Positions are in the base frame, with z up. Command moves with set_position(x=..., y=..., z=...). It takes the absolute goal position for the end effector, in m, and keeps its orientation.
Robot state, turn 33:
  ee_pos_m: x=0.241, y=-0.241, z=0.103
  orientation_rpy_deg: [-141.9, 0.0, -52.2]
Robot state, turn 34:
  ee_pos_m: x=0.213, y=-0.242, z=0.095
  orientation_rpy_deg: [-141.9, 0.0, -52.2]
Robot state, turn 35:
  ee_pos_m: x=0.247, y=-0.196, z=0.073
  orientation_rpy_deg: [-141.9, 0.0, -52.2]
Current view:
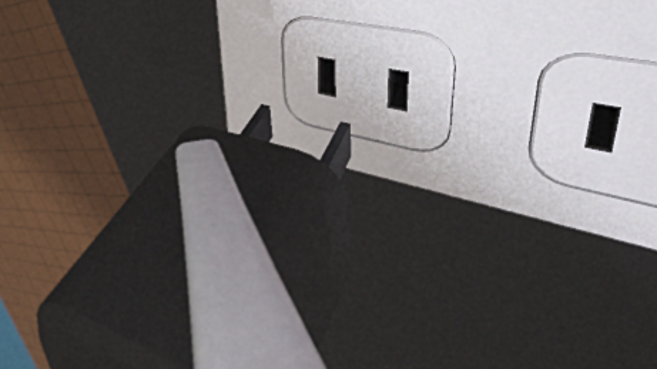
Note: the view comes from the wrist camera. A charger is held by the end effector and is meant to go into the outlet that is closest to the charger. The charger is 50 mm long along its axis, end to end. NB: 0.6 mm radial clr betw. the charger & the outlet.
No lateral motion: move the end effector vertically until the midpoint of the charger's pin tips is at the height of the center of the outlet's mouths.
set_position(x=0.247, y=-0.196, z=0.051)
